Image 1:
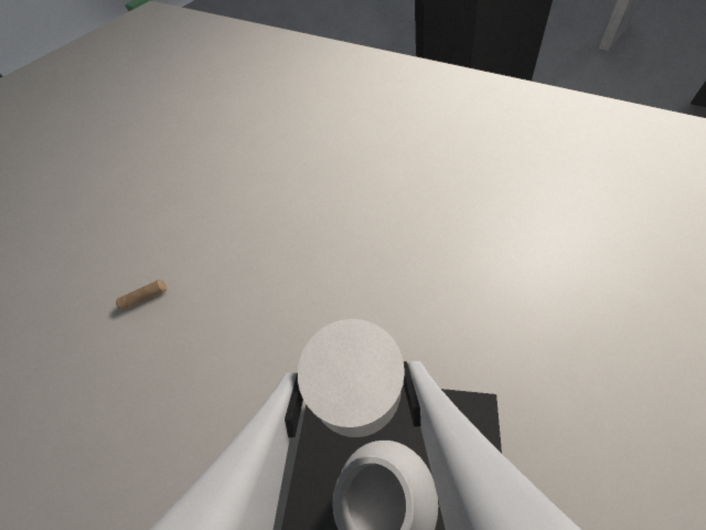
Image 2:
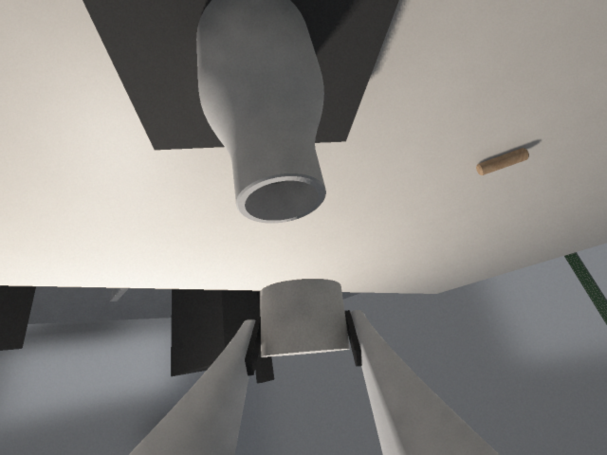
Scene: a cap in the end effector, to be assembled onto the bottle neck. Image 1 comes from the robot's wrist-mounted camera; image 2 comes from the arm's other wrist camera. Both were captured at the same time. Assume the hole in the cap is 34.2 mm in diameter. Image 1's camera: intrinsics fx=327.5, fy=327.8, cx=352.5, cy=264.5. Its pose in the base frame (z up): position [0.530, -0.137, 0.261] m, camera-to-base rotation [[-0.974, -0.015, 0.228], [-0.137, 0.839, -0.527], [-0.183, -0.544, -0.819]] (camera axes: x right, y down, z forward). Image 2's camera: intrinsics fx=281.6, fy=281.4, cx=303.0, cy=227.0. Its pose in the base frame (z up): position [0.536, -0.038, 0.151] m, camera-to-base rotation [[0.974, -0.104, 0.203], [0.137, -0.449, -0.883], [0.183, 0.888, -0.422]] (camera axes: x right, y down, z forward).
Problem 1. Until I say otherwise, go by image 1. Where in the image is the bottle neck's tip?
(372,502)

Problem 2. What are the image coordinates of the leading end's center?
(355,387)

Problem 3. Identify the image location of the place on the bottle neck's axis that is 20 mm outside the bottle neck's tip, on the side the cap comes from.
(364,505)

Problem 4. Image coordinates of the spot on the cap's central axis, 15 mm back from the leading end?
(353,377)

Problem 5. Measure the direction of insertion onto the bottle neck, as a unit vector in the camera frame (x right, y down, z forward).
[0.18, 0.54, 0.82]

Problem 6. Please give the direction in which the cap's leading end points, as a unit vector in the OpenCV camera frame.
[0.08, 0.55, 0.83]

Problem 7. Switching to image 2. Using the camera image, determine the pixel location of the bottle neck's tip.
(282,202)

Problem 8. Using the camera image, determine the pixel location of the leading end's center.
(300,289)

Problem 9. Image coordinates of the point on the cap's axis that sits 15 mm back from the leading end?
(303,323)

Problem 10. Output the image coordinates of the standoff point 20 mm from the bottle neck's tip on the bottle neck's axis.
(291,252)

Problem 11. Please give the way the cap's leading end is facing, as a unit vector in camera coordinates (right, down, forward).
[-0.08, -0.90, 0.43]

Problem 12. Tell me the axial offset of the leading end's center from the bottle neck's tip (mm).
23.8

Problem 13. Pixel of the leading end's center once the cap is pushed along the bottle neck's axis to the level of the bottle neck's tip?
(292,242)

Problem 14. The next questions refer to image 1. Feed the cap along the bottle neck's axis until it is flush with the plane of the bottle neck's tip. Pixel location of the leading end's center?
(364,399)

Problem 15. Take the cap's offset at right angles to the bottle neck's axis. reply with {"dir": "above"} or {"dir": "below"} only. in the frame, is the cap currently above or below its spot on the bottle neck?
{"dir": "above"}

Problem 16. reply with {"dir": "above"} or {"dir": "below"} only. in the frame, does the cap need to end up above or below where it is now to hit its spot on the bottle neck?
{"dir": "below"}

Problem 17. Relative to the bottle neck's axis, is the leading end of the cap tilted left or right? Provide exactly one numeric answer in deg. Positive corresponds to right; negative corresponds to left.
-6

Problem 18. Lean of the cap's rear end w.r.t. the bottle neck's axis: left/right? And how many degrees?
6° right

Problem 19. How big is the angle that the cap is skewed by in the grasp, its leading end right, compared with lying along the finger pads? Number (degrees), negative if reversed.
0

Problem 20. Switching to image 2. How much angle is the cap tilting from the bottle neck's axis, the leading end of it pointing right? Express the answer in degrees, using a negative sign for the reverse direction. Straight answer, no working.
6

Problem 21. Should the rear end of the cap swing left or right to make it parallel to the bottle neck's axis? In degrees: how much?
6° right
